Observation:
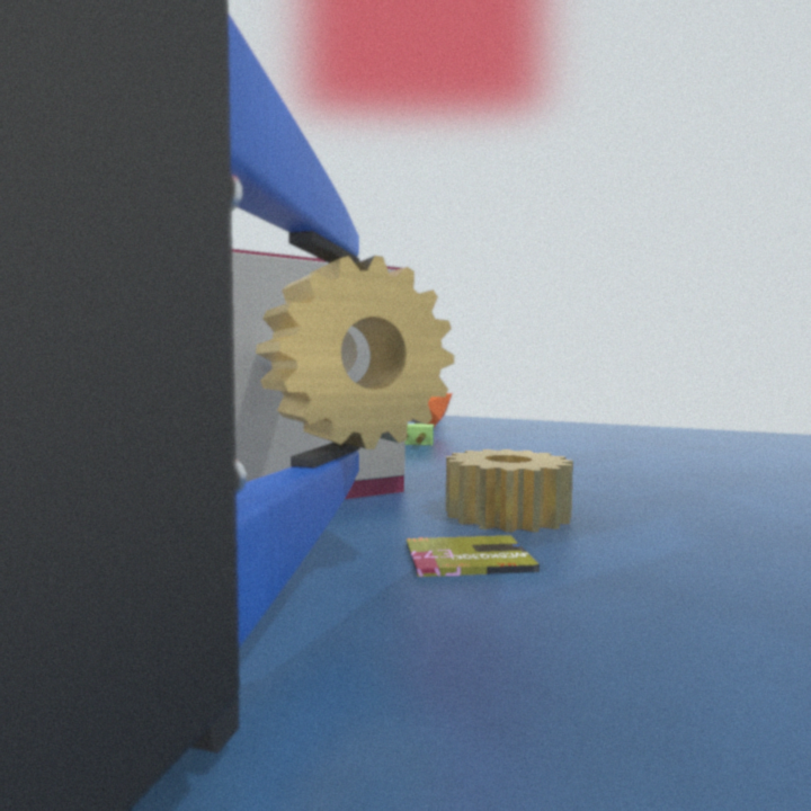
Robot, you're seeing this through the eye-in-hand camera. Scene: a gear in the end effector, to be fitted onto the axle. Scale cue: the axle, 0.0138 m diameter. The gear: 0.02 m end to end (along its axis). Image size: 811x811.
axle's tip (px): (334, 351)
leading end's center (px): (341, 355)
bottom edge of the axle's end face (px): (335, 377)
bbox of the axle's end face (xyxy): [309, 325, 357, 376]
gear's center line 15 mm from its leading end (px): (365, 353)
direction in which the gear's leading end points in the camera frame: [-0.49, -0.06, 0.87]
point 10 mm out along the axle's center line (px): (348, 350)
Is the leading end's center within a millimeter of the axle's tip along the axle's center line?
no
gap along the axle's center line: 3 mm
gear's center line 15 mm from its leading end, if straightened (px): (365, 354)
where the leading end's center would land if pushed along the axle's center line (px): (336, 355)
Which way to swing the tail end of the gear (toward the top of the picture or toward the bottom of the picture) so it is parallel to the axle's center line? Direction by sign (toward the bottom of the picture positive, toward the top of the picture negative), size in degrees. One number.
0
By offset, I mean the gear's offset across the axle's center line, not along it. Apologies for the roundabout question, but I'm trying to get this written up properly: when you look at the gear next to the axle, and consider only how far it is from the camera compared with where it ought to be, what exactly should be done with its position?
Move it closer to the camera
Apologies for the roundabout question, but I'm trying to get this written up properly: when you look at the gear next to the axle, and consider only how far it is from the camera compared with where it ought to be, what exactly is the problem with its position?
It's too far from the camera
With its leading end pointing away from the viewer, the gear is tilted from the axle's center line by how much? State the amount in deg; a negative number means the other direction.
0
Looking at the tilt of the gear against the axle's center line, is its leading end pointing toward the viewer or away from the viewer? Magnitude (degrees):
0 degrees
